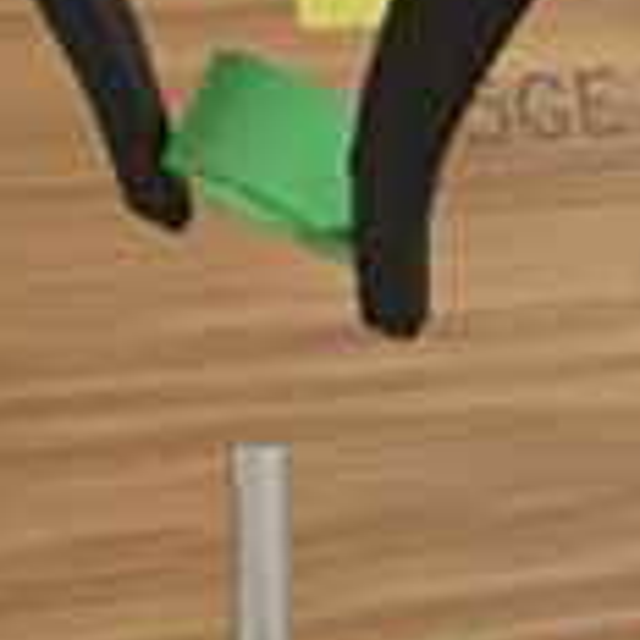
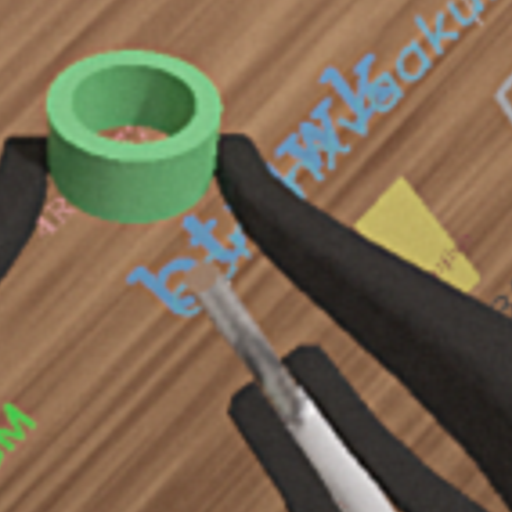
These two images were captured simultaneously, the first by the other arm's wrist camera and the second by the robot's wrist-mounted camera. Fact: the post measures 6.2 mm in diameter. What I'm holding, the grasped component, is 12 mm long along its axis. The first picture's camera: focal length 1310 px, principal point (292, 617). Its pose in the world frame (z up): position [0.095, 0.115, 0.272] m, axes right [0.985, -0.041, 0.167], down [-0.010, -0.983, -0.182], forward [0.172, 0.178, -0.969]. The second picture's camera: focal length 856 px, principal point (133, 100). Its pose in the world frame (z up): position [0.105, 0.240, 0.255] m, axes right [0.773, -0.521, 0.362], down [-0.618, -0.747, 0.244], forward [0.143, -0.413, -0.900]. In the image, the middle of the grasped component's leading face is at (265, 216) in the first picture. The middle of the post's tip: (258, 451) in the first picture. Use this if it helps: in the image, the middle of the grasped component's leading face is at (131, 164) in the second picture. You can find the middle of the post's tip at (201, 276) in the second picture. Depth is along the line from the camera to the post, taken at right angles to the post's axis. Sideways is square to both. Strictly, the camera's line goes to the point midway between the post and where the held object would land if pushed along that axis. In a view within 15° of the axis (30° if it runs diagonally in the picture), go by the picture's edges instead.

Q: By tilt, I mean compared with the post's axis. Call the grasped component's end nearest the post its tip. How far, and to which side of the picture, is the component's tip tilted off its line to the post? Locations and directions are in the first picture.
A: 27° to the left

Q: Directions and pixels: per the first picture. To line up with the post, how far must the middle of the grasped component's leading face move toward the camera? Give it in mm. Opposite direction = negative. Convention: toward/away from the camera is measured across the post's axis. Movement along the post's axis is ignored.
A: 1.9

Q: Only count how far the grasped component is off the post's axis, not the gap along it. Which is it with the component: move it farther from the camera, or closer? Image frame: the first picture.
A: Move it closer to the camera, 1.9 mm.

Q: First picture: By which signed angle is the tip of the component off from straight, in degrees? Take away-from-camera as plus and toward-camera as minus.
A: +12°

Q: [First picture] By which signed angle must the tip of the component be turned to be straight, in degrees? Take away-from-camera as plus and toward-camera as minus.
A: -12°

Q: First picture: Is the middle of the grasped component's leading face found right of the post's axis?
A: Yes

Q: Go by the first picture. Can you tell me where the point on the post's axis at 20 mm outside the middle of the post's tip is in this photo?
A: (256, 260)

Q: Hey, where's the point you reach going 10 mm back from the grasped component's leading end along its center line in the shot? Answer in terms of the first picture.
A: (307, 127)

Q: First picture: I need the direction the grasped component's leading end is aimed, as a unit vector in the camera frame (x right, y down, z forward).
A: [-0.44, 0.88, 0.16]

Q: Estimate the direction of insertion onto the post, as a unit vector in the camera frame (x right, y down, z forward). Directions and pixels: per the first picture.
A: [0.01, 1.00, -0.02]

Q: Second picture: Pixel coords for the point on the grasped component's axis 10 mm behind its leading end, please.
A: (133, 112)

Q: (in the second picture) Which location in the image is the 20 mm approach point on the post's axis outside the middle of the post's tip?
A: (146, 198)

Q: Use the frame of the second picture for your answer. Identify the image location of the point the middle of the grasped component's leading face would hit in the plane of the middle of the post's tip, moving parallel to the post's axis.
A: (202, 266)

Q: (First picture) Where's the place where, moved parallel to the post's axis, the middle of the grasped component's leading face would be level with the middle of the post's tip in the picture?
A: (268, 453)

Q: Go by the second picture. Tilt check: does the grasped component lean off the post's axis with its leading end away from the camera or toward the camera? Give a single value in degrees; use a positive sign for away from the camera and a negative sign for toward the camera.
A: 13

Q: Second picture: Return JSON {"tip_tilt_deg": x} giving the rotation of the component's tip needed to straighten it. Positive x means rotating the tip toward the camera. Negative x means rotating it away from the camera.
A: {"tip_tilt_deg": 13}
